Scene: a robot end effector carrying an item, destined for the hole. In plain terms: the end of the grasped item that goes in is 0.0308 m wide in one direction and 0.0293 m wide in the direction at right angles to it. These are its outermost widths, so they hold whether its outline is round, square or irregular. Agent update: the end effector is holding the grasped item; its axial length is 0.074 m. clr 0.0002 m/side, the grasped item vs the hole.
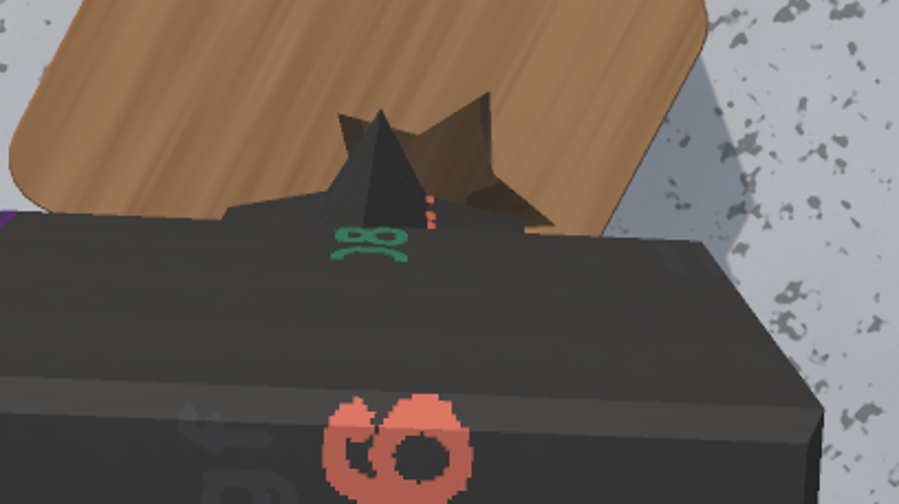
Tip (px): (373, 260)
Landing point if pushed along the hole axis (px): (379, 192)
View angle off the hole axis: 17 degrees
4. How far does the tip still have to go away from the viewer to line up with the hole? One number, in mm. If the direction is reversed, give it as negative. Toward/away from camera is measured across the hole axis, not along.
+1.5
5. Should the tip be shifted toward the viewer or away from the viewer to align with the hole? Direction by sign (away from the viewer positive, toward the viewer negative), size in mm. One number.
+1.5
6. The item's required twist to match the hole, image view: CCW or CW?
CW
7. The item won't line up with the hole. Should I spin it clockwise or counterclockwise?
Spin it 25° clockwise.
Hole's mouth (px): (428, 205)
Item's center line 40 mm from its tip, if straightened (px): (353, 462)
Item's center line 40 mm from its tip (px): (349, 460)
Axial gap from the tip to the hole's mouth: 24.2 mm
